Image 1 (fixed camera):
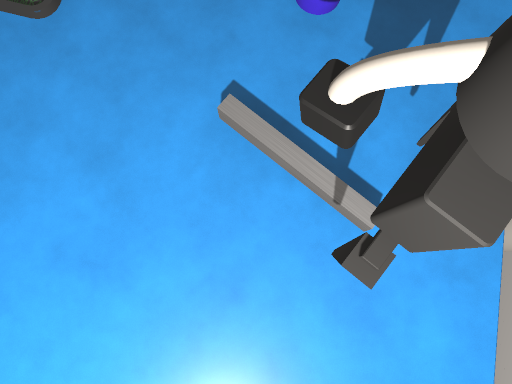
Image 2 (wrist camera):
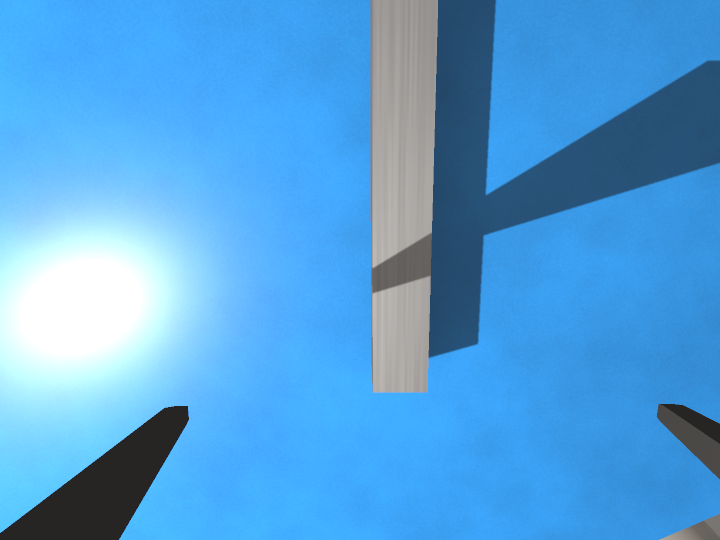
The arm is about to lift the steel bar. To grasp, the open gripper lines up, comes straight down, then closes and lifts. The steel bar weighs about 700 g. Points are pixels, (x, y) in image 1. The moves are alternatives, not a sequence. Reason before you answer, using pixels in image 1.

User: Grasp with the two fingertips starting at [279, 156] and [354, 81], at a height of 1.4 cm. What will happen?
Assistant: Way in: a finger hits the steel bar at [281, 153].
Answer: A finger hits the steel bar on the way in.

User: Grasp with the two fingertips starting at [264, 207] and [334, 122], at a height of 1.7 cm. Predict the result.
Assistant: Way in: clear.
The fingers overlap it by 0.9 cm from their tips.
Width at the pads: 1.8 cm
Once gripped, the pads press on it head-on.
Weight: about 700 g
Center of mass: [296, 162], 0.3 cm horizontally from the middle of where it's gripped
The pads can hold that.
Answer: It's held firmly, and lifts cleanly.
